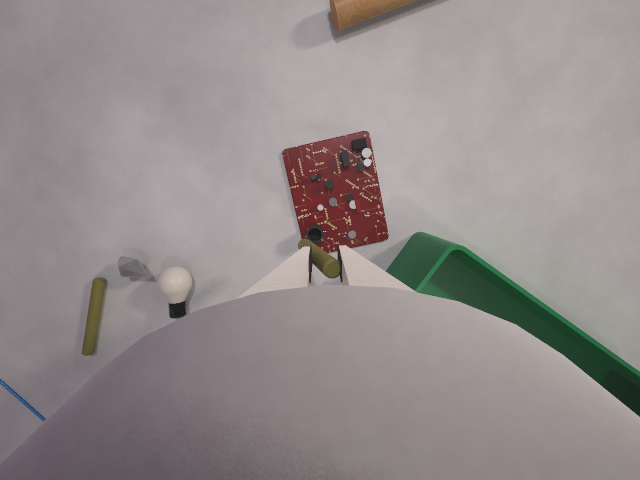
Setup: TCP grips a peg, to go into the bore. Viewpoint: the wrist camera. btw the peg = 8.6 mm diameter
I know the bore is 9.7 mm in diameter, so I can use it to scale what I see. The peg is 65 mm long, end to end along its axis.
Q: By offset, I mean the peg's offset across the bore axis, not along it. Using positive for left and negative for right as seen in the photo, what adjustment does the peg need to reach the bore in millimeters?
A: -6 mm
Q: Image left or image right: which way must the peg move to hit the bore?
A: Image right
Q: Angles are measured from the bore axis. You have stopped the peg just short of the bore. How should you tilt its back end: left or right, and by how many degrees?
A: Left, 14°
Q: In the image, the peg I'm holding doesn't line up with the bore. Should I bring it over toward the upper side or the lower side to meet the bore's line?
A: upper
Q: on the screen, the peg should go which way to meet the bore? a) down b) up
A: b
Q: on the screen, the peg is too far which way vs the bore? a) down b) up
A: a
